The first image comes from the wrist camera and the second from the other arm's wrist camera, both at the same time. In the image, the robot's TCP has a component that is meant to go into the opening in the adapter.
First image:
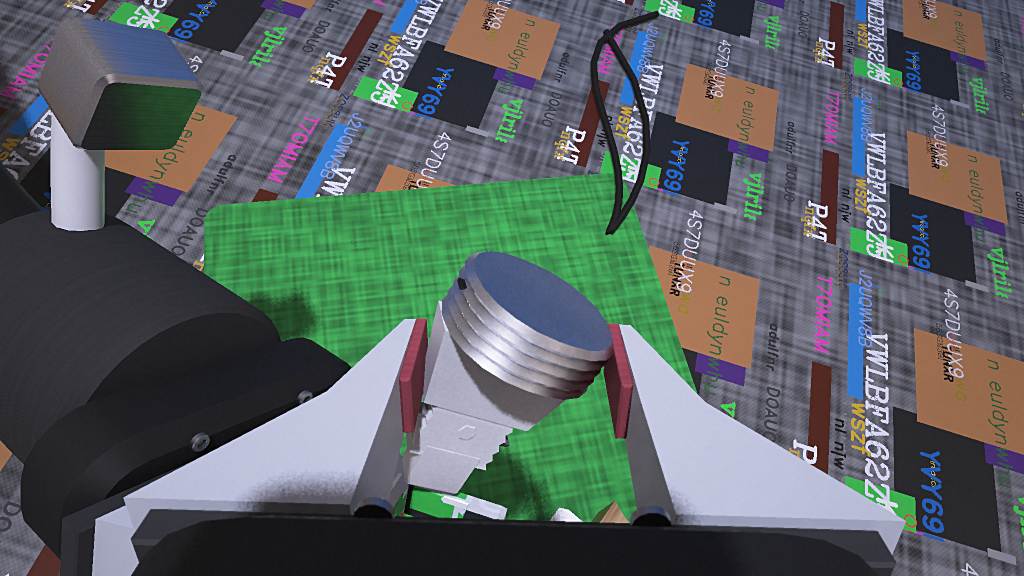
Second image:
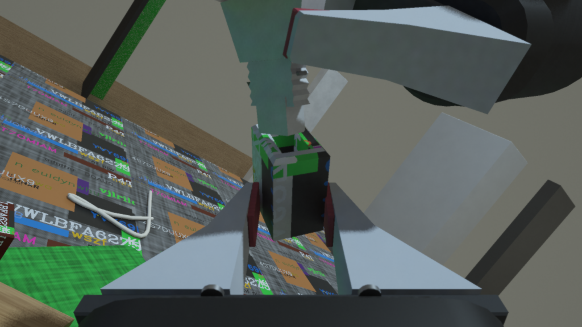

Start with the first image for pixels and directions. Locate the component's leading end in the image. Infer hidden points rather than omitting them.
(428, 475)

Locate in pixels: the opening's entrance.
(431, 506)

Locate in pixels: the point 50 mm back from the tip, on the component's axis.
(535, 311)

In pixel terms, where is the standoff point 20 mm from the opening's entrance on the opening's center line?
(446, 434)

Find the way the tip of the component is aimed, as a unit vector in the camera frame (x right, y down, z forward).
[-0.49, 0.79, 0.38]

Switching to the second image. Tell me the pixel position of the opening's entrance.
(288, 140)

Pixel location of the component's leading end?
(281, 132)

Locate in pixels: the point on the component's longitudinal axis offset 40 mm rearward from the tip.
(271, 1)

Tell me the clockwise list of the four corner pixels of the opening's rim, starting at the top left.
(269, 132), (294, 129), (309, 148), (282, 152)

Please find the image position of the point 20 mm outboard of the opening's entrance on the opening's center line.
(290, 84)

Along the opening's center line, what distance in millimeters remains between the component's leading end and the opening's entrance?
5.0 mm

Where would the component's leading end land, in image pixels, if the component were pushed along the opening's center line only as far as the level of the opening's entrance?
(281, 145)

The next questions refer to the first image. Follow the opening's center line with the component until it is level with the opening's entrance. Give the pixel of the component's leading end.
(425, 493)

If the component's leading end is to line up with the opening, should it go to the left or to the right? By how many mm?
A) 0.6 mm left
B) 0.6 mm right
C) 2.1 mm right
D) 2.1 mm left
C

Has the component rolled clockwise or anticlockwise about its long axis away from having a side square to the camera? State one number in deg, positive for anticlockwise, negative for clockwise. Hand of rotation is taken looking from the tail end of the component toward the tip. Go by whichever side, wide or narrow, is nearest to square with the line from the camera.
30

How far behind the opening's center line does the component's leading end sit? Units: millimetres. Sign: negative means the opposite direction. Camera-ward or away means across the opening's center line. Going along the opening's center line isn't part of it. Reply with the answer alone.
4.1

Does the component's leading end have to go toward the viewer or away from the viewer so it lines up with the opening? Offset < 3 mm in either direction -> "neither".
toward

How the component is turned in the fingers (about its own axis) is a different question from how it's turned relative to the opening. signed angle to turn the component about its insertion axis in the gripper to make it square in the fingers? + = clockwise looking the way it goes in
+15°

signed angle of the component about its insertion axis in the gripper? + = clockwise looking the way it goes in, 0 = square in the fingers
-15°

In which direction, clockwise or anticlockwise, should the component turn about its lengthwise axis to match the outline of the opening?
clockwise

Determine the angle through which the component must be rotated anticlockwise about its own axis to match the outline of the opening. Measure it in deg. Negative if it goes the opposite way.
-28

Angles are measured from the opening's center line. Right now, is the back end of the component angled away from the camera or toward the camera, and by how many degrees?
Toward the camera, 4 degrees

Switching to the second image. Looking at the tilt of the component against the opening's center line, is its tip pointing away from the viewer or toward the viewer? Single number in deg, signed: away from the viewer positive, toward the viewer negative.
-17

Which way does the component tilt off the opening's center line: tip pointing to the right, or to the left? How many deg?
right, 5°

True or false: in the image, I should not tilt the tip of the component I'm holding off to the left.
False
